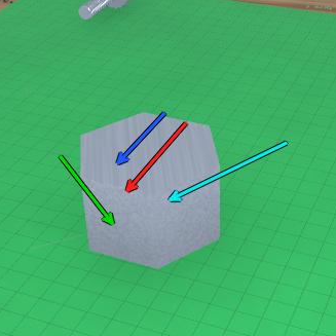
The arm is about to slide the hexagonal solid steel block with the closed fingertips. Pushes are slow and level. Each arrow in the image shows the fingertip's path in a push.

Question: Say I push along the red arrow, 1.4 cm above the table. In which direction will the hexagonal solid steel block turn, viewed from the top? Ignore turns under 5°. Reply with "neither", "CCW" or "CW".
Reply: CCW
